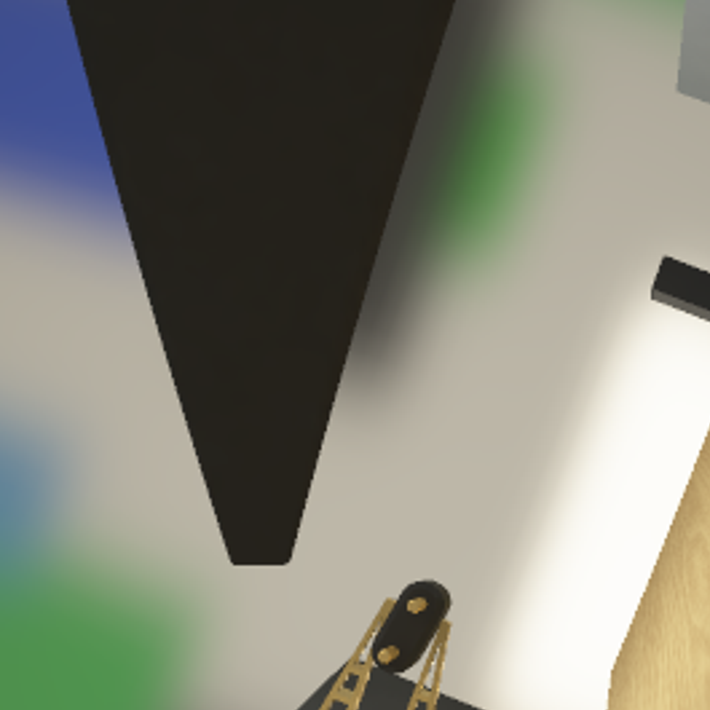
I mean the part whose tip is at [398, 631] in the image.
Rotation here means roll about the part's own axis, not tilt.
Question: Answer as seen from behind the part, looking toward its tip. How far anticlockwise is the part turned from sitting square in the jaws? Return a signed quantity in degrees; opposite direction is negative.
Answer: 9
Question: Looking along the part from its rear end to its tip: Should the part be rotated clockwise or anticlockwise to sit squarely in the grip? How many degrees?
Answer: clockwise, 9°
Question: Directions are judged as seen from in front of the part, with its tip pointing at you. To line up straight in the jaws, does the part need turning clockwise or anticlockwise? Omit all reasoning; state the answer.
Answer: anticlockwise
